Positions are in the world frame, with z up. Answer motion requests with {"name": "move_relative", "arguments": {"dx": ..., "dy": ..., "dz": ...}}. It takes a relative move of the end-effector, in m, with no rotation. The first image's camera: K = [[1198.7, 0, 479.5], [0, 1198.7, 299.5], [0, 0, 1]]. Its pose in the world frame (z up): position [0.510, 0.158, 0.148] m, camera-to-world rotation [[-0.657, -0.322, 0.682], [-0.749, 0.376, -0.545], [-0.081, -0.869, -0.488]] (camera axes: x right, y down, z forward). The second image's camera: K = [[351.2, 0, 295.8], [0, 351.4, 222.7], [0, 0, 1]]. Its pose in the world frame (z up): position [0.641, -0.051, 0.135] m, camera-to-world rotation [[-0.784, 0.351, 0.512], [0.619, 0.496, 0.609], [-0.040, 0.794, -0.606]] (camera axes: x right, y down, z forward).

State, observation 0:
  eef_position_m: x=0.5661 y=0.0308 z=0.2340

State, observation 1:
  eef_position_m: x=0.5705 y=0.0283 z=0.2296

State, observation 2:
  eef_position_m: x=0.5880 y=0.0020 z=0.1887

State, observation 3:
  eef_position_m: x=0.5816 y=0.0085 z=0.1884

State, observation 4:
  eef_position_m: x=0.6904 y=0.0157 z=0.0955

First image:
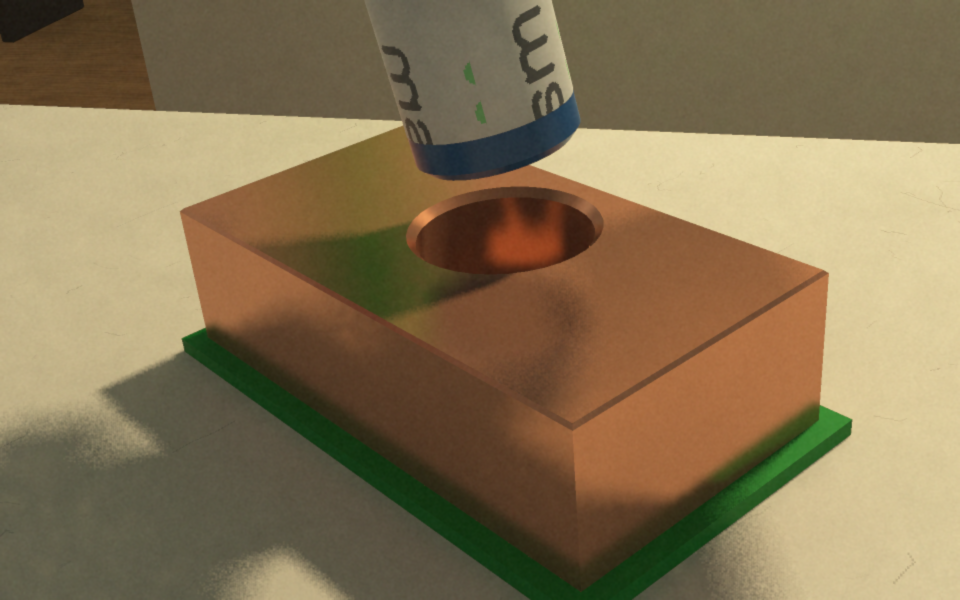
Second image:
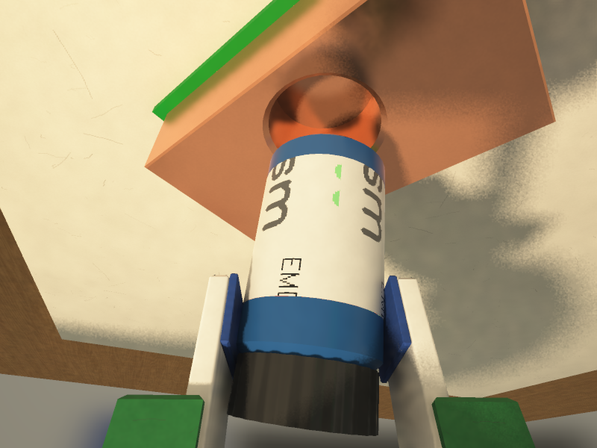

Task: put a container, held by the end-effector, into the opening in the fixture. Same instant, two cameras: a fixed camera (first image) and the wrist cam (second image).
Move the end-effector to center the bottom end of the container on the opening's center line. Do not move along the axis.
{"name": "move_relative", "arguments": {"dx": 0.0007, "dy": -0.0002, "dz": 0.0000}}
